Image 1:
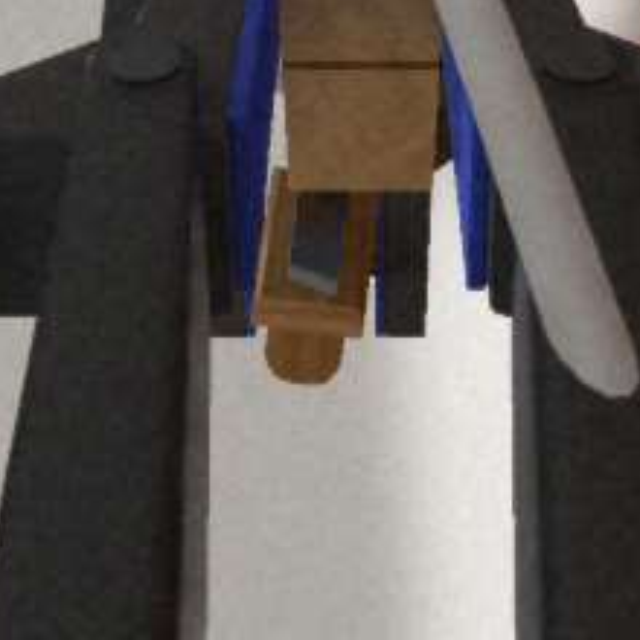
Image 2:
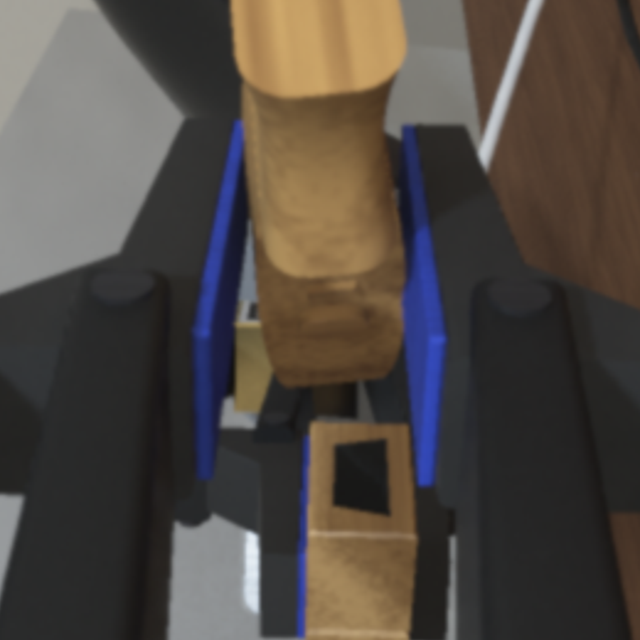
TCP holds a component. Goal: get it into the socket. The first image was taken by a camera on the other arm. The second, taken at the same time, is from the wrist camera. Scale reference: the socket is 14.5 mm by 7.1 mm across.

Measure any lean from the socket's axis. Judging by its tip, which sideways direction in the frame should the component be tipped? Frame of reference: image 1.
Left
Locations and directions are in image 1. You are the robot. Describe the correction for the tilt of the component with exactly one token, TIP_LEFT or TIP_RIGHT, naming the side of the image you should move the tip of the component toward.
TIP_LEFT
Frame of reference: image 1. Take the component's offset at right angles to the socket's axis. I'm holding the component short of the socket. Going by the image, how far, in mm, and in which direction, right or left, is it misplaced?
4.3 mm, left
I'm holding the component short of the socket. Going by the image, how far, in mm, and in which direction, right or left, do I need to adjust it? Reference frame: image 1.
4.3 mm, right
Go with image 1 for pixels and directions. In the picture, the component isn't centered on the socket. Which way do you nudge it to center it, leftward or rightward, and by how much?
Rightward, 4.3 mm
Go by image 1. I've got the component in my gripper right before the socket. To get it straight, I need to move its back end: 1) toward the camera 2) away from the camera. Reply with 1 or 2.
1
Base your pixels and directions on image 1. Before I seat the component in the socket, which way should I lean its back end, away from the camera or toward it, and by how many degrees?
Toward the camera, by 29 degrees.
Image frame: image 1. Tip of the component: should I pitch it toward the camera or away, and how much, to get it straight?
Away, 29°
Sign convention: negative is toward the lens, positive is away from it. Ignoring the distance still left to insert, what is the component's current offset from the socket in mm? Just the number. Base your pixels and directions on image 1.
-4.2
